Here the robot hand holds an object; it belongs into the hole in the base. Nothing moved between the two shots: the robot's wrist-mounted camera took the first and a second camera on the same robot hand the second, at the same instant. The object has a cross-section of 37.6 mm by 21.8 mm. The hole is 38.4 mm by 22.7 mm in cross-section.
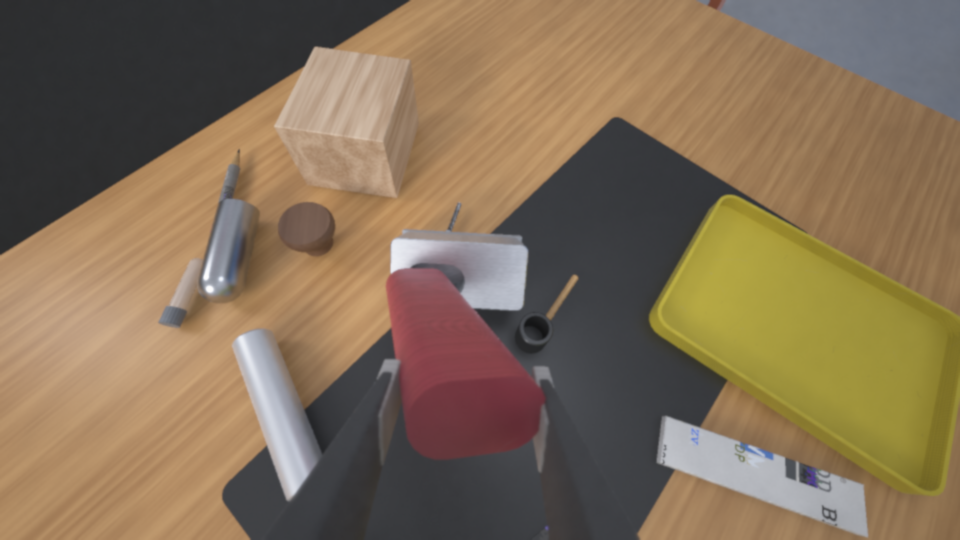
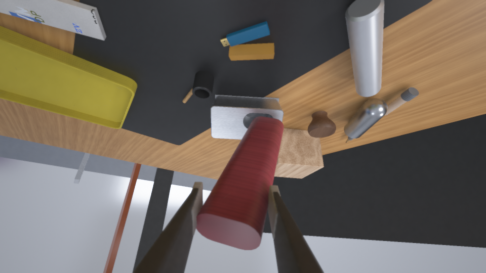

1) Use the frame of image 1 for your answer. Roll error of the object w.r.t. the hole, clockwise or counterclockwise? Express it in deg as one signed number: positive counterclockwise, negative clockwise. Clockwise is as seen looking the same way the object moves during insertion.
0
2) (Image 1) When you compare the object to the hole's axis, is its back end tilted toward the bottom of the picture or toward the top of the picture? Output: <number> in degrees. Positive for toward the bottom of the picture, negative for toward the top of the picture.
1
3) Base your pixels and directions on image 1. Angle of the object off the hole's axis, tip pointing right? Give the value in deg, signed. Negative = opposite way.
-15
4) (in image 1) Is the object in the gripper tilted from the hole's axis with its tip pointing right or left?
Left
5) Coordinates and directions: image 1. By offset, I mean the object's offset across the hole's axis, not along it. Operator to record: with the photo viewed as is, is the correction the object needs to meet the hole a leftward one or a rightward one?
Rightward
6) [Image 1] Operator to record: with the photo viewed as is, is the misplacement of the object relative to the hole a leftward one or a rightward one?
Leftward
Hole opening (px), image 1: [434, 281]
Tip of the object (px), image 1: [417, 285]
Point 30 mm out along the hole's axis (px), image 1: [429, 293]
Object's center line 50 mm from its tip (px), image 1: [429, 310]
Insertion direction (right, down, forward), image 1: [-0.01, -0.20, 0.98]
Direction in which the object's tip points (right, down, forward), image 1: [-0.27, -0.20, 0.94]
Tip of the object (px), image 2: [267, 126]
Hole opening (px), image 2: [258, 121]
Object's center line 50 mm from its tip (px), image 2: [259, 147]
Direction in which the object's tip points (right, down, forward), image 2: [0.26, -0.44, 0.86]
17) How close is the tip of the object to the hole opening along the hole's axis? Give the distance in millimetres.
Unclear at this size: about 3 to 29 mm. A closer look would help.
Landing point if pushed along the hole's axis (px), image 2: [266, 121]
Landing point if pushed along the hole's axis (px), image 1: [420, 281]
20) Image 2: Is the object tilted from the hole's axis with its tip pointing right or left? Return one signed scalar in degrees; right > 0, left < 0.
14
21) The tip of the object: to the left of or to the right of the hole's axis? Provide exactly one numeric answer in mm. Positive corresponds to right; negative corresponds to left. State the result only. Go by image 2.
9.1
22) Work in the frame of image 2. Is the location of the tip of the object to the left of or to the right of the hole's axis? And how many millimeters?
Right, 9.1 mm
